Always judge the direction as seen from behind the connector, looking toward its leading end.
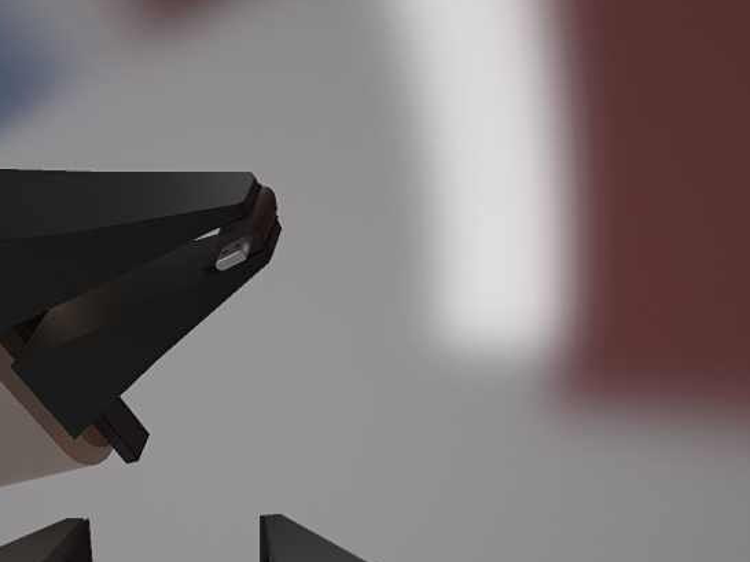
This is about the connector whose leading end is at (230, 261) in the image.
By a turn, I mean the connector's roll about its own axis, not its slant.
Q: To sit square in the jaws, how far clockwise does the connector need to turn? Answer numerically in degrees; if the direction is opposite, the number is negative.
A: -7
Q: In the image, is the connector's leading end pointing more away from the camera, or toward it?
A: Toward
